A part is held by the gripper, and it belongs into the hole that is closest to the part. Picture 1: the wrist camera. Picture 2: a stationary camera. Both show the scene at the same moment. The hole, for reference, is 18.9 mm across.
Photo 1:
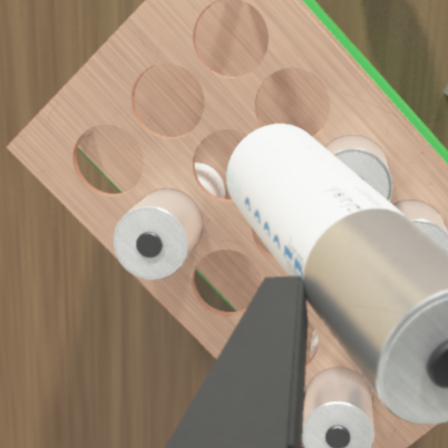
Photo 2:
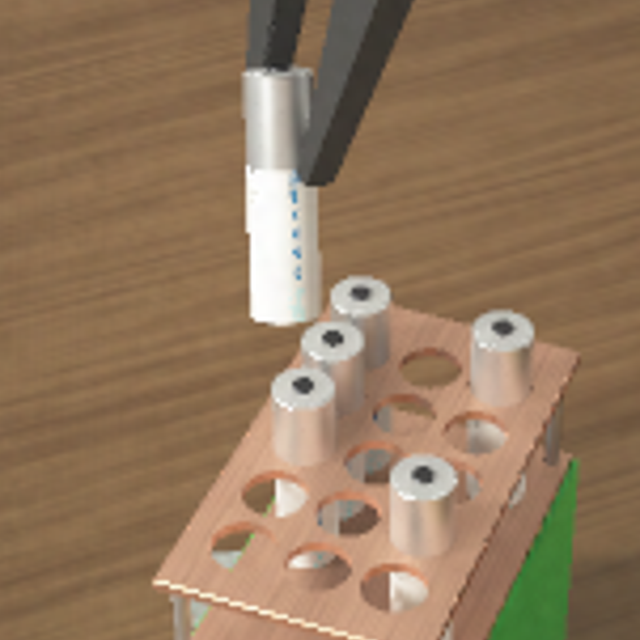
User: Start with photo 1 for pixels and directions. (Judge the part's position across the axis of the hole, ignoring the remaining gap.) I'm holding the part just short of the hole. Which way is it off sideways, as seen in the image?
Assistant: Right.
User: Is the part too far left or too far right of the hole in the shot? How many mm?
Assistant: Right, 0.8 mm
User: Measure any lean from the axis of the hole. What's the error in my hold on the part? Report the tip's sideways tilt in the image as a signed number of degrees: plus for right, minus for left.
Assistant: -23°
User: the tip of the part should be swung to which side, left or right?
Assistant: right
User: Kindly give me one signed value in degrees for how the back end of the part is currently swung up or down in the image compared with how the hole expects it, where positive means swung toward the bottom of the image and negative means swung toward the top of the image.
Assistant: +10°
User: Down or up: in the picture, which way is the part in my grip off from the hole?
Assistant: down
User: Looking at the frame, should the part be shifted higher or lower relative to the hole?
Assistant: Higher
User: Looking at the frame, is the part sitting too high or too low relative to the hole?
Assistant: Too low
